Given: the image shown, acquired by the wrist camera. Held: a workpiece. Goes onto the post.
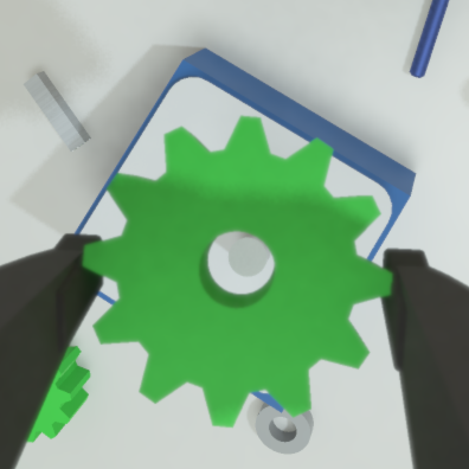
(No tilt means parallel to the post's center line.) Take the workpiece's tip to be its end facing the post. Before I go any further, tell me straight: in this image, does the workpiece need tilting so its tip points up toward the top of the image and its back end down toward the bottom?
No
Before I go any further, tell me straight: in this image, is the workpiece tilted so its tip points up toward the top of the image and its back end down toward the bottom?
Yes
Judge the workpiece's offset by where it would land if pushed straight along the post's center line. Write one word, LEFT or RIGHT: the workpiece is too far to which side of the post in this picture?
RIGHT
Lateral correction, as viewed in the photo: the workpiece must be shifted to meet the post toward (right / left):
Left
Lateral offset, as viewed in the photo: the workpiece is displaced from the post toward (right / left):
Right
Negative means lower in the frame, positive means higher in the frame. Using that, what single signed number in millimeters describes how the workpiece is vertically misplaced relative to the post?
+2.6 mm
